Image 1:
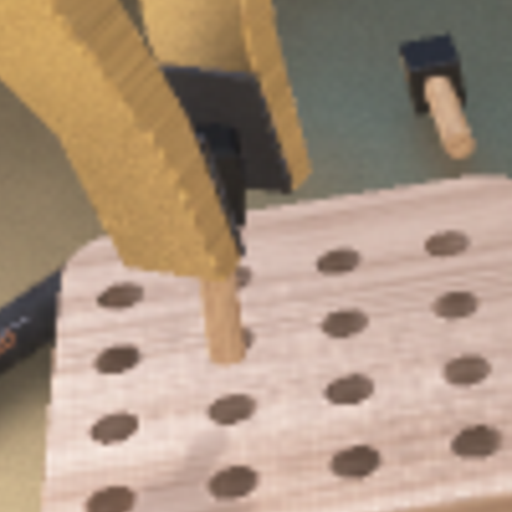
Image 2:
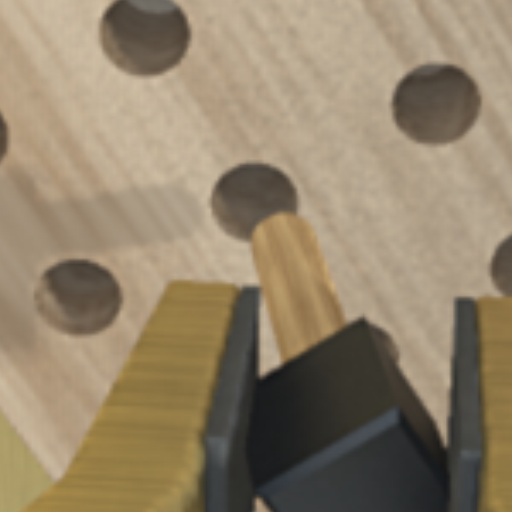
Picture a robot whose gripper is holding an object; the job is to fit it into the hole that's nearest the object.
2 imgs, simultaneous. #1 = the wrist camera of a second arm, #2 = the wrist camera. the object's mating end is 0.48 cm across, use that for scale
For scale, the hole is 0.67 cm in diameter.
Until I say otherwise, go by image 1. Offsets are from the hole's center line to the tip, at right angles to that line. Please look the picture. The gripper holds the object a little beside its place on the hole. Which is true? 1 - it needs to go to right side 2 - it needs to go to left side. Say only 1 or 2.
2

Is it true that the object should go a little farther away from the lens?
No

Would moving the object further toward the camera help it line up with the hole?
Yes

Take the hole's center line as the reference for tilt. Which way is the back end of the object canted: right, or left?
It's canted right.

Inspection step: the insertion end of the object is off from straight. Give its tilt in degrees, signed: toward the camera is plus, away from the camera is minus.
5°
